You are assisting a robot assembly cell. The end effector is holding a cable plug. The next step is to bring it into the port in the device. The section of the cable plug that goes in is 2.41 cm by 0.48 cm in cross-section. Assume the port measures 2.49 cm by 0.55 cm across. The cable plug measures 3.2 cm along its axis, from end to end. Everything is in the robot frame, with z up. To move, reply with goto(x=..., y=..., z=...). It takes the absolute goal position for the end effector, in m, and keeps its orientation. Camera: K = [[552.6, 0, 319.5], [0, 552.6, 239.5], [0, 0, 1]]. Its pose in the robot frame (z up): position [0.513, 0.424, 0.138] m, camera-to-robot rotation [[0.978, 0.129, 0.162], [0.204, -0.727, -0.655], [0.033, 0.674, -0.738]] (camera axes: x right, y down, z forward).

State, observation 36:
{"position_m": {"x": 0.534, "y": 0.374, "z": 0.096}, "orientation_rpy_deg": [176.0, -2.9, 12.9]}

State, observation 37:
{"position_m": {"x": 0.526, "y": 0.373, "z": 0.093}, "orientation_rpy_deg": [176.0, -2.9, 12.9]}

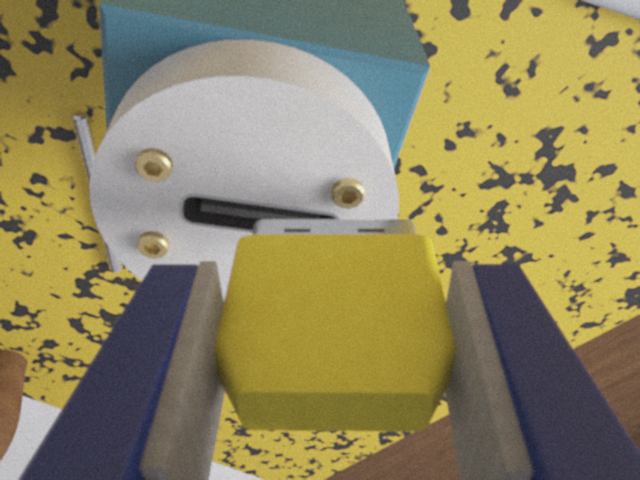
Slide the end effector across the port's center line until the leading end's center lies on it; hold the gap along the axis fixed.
goto(x=0.515, y=0.368, z=0.093)
